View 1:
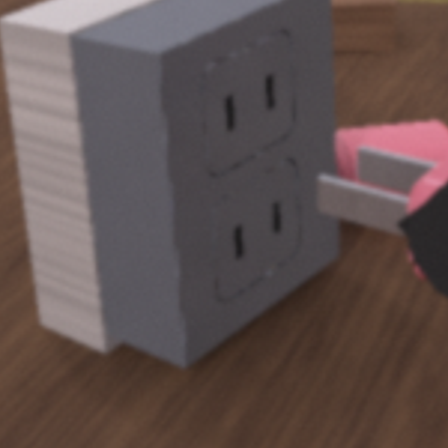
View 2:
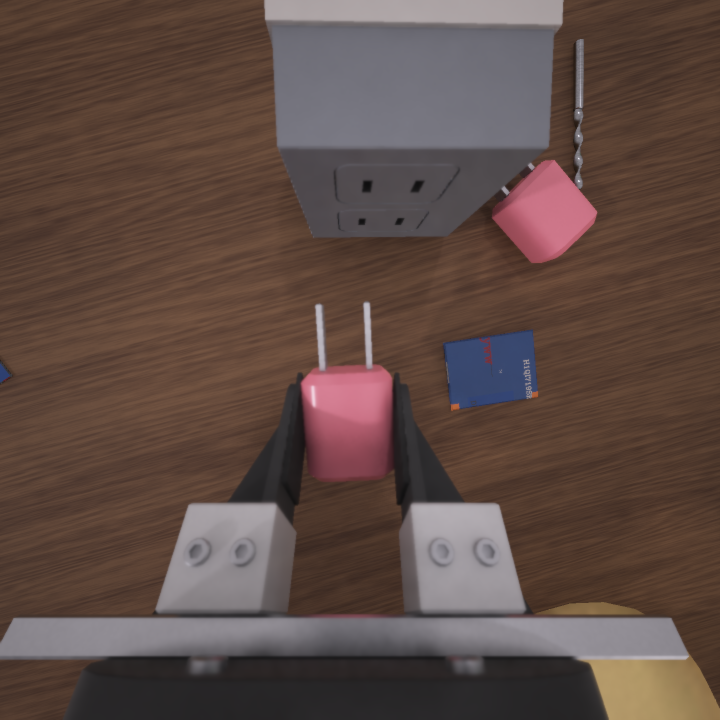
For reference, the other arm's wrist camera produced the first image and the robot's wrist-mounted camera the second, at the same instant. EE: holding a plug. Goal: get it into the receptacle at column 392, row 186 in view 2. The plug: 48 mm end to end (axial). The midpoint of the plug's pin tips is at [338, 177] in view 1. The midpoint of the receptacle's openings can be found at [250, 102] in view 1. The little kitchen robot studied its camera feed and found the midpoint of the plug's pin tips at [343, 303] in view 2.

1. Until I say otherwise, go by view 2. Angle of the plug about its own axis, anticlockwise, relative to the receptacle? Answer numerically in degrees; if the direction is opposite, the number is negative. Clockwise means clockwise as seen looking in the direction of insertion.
+2

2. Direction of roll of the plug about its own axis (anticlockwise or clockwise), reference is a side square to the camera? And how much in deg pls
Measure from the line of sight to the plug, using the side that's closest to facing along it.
Anticlockwise, 3 deg
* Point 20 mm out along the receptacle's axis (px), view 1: [338, 122]
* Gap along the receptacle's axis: 28.5 mm
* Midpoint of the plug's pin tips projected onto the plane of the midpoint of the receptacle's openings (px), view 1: [209, 143]

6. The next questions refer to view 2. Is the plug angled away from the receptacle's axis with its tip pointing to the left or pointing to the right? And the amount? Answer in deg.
Left, 2 deg

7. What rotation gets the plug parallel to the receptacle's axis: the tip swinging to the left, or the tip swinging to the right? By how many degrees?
Right, 2 deg
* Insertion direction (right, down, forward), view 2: [-0.02, -0.99, -0.11]

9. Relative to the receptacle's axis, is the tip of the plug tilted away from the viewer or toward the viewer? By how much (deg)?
Toward, 1 deg
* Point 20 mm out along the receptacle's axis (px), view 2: [392, 268]
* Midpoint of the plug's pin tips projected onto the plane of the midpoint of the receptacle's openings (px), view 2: [340, 193]

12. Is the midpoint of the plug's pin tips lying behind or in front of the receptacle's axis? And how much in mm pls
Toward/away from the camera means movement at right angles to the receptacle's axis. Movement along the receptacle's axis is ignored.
Behind, 2.9 mm

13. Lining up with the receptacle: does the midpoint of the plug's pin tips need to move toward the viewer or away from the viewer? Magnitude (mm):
Toward, 2.9 mm
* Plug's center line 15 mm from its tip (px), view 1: [419, 198]
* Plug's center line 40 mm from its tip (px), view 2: [350, 443]
